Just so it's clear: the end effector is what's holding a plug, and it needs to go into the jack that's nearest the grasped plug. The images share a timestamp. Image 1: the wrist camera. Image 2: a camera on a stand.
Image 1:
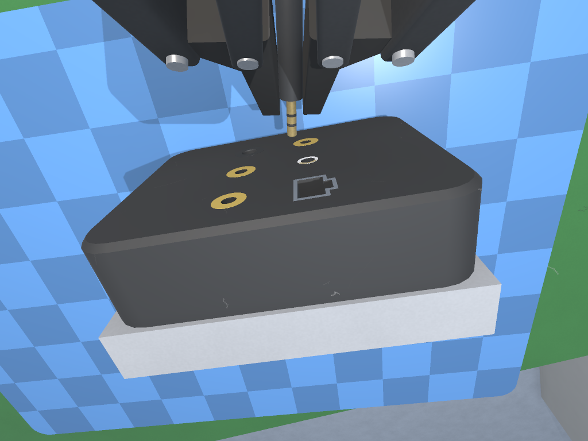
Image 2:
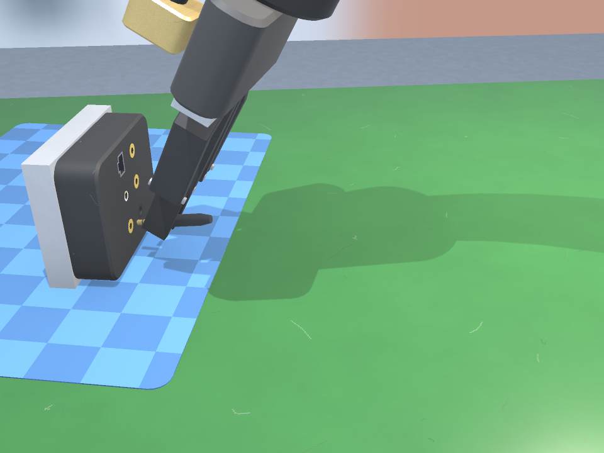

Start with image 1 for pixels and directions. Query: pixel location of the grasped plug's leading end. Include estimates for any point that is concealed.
(292, 135)
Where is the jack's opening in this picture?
(305, 141)
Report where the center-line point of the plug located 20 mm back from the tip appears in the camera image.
(290, 79)
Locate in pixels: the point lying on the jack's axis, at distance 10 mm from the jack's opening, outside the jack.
(301, 114)
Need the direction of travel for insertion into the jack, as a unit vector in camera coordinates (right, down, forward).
[0.18, 0.87, 0.46]
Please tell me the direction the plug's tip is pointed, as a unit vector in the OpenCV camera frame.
[0.02, 0.79, 0.62]
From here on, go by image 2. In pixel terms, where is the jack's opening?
(130, 225)
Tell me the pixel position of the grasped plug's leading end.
(137, 222)
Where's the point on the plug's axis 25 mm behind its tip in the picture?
(171, 220)
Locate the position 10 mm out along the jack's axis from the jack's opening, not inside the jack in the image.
(145, 226)
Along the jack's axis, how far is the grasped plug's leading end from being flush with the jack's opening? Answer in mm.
3 mm
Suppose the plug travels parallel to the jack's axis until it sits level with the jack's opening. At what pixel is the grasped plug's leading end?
(132, 222)
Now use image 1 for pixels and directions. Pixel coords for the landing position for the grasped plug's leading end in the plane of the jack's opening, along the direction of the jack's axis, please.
(293, 144)
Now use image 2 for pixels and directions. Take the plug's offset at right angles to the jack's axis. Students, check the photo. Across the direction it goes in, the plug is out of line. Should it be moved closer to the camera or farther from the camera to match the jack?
Closer
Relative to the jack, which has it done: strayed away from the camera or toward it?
away
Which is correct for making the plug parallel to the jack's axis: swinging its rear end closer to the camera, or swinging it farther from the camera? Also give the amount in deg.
13.0° farther
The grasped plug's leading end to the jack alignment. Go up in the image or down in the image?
down
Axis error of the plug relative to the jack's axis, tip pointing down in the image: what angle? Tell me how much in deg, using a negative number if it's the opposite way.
+4.3
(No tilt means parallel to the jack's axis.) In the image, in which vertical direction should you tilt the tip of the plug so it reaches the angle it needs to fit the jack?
Up
